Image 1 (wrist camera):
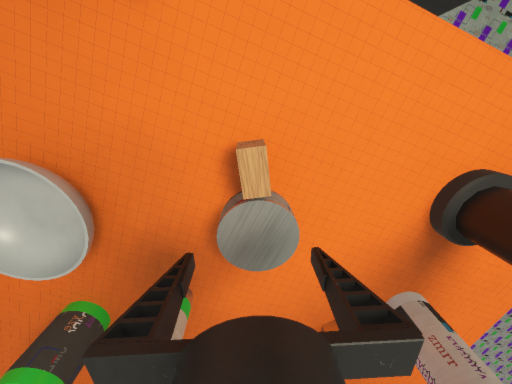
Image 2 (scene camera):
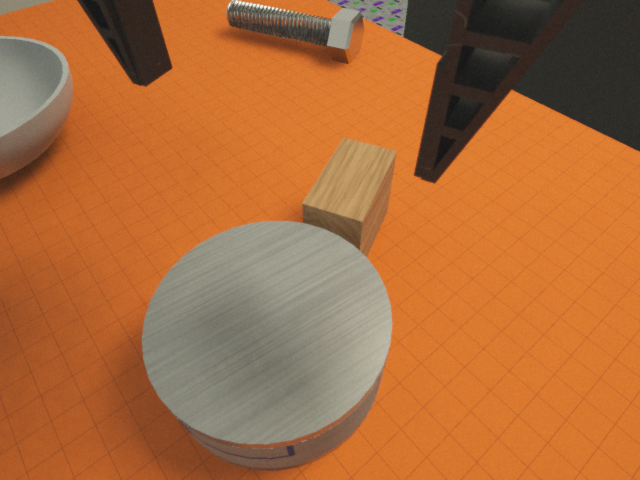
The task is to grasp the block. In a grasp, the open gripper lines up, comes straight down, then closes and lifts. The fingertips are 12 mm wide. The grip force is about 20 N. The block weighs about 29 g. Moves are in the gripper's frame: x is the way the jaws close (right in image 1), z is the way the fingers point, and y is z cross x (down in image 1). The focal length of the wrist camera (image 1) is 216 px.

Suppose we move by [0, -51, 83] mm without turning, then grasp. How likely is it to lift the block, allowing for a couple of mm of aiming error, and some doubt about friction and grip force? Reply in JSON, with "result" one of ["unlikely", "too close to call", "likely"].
{"result": "likely"}
